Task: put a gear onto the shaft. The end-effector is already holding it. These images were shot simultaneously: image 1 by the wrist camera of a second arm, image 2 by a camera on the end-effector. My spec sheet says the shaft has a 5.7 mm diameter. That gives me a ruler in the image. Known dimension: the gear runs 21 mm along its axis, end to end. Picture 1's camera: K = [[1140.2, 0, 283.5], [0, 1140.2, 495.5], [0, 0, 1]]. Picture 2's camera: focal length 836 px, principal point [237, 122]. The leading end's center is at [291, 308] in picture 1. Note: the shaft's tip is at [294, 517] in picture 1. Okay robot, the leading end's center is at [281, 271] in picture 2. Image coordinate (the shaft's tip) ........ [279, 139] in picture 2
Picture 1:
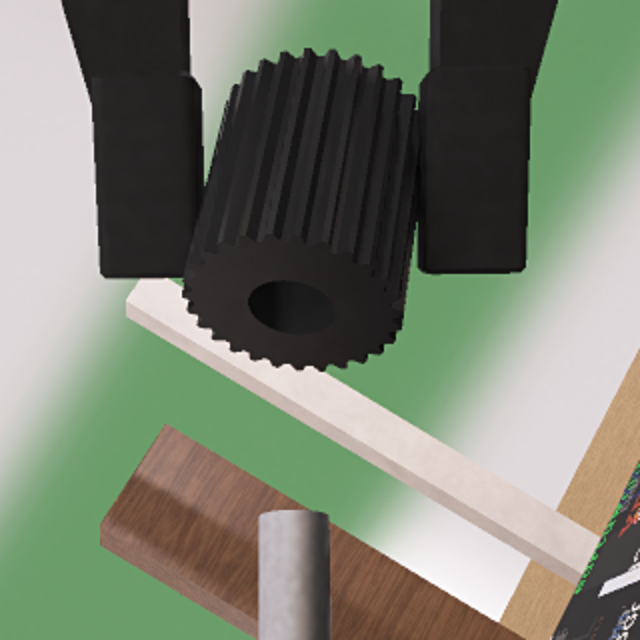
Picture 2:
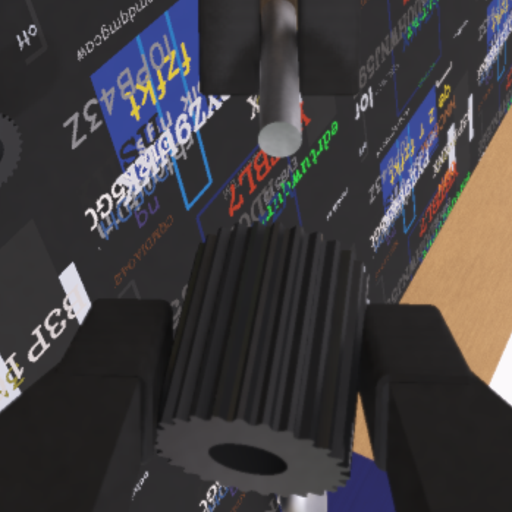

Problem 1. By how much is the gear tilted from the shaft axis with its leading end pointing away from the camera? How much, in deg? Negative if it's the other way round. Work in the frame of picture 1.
-14.1
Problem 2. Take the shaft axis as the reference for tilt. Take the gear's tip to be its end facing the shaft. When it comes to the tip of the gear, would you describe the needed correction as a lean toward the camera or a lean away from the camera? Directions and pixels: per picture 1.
Away
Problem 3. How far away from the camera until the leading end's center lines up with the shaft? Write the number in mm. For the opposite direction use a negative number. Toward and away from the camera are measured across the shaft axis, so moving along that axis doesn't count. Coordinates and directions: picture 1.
-4
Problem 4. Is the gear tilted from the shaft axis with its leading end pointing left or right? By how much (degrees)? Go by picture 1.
left, 9.1°
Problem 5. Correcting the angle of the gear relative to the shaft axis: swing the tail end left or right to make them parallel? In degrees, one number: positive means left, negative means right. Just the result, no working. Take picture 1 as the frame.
9.1
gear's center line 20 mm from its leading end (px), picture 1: [323, 140]
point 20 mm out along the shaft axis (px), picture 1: [292, 286]
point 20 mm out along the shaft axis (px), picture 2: [281, 246]
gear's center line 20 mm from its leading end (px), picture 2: [250, 446]
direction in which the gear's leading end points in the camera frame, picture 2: [0.19, -0.74, 0.64]
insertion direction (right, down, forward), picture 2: [0.04, -0.57, 0.82]
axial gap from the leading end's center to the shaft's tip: 20 mm
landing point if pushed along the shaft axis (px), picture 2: [280, 165]
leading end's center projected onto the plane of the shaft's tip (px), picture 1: [293, 527]
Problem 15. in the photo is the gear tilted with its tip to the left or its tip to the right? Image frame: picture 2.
right
